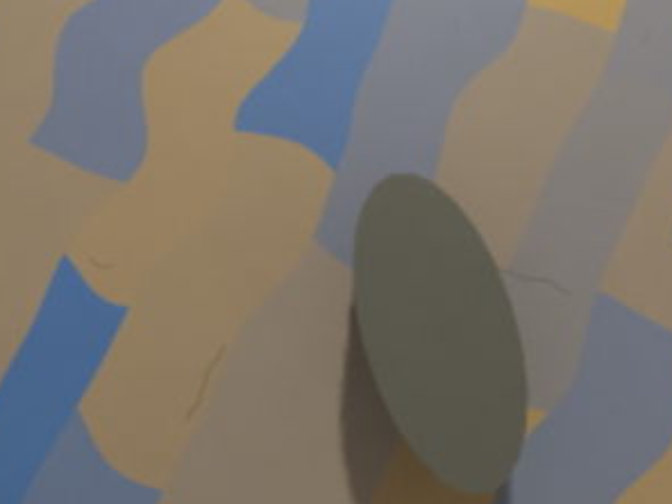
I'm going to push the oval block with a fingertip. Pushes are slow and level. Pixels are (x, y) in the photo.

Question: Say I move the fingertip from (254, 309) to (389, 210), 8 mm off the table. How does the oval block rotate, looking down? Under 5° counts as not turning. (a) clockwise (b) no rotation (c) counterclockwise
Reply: a
